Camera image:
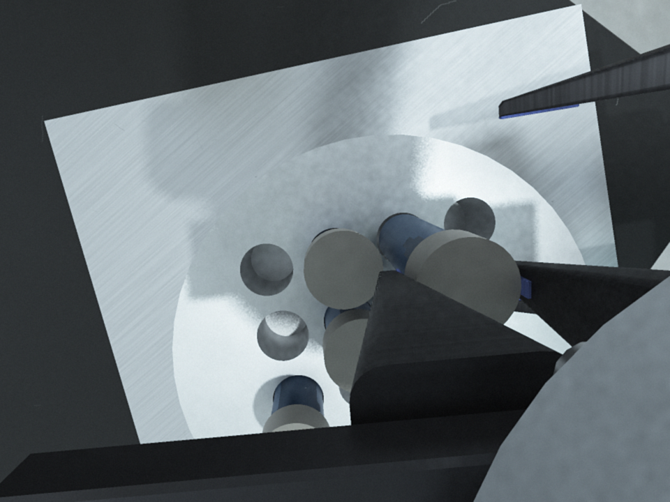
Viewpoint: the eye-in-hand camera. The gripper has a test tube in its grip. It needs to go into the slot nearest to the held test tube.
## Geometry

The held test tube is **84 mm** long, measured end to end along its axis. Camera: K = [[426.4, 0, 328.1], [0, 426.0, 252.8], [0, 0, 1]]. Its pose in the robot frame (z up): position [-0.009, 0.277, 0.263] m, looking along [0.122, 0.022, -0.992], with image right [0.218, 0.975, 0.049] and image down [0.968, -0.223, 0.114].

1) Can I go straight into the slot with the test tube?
Not yet. Tilt the test tube's rear end 4° up in the image, pivoting on its tip. Then guide it straight in.
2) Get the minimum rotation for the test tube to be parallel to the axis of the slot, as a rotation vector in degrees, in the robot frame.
[-2, -4, 0]
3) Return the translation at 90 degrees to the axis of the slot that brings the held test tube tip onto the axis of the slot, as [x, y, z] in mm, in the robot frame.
[-0.1, -0.3, 0.0]
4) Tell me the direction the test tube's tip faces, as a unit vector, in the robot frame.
[-0.06, 0.04, -1.00]
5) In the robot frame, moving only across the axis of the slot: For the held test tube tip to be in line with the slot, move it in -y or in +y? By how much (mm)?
-y, 0.3 mm
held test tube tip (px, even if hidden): (403, 239)
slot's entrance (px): (402, 238)
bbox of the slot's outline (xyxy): [376, 212, 428, 264]
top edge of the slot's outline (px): (403, 212)
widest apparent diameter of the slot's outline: 53 px
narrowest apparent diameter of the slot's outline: 51 px
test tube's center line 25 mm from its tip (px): (416, 249)
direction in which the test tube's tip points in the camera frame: [-0.02, -0.18, 0.98]
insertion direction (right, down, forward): [-0.05, -0.11, 0.99]
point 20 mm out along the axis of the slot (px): (413, 242)
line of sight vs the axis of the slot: 13°
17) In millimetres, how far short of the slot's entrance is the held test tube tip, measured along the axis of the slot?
Hard to tell when looking along the axis: about 0 to 6 mm. A side view would help.
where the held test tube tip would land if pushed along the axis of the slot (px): (403, 239)
